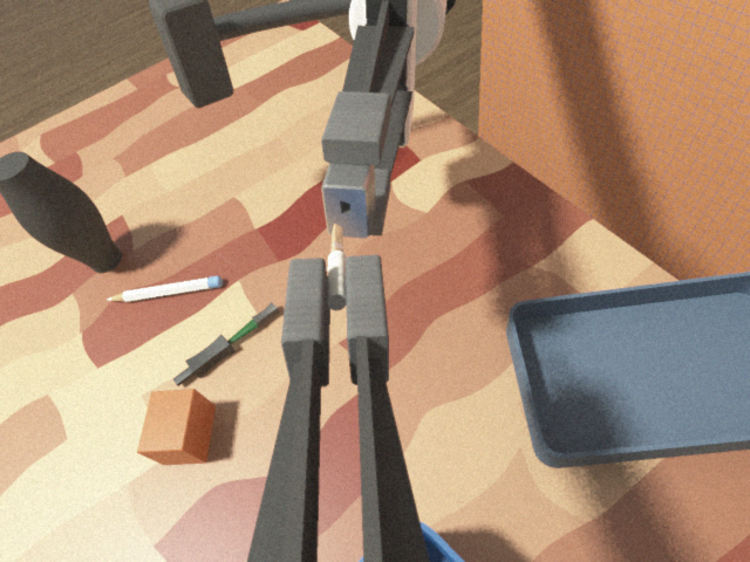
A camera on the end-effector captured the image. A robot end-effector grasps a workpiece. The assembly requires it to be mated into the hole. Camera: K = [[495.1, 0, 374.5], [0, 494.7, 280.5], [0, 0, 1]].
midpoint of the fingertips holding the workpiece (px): x=337, y=281
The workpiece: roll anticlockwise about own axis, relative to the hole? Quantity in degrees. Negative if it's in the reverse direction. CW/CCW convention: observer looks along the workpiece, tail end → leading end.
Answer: -15
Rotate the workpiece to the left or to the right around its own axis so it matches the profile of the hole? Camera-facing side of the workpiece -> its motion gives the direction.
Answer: left
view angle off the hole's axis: 43 degrees
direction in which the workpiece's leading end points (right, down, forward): [-0.06, -0.68, 0.73]
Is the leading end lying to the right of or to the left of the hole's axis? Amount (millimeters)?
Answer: left, 0.8 mm
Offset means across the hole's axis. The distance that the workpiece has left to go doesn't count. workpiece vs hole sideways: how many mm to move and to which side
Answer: 0.8 mm, right
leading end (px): x=337, y=230
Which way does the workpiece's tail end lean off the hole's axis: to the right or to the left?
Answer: right
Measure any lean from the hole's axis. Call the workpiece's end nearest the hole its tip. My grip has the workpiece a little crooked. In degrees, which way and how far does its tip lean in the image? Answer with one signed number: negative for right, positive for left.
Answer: 9°
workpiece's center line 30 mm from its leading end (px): x=337, y=286
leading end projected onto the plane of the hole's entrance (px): x=343, y=206
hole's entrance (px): x=345, y=207
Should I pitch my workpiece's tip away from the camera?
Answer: No.
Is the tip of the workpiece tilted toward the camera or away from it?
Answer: away
